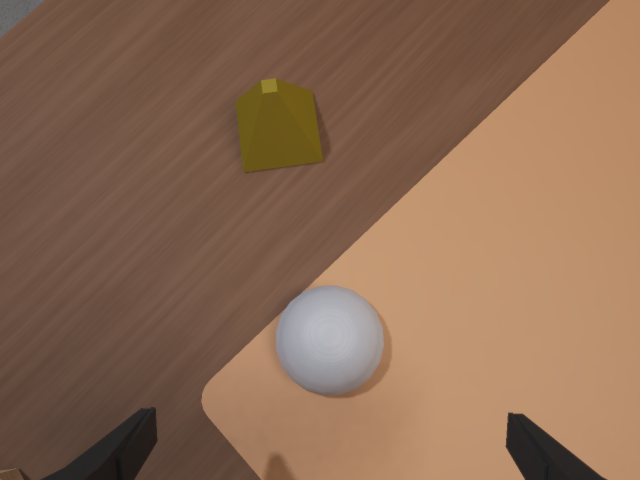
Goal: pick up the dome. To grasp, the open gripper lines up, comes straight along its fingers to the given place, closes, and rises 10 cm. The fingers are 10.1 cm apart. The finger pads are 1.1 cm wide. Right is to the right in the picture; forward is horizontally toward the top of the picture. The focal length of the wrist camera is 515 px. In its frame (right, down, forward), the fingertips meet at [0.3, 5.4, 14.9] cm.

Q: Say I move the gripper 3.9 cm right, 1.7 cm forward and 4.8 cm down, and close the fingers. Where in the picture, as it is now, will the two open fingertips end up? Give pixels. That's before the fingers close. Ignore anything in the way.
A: [300, 368] and [563, 371]

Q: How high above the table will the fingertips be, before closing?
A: 0.8 cm

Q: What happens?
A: A finger hits the dome on the way in.

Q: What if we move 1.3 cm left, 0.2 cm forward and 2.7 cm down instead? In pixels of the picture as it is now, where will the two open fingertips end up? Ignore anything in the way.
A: [143, 411] and [439, 416]

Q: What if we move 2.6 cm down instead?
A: [182, 418] and [480, 422]
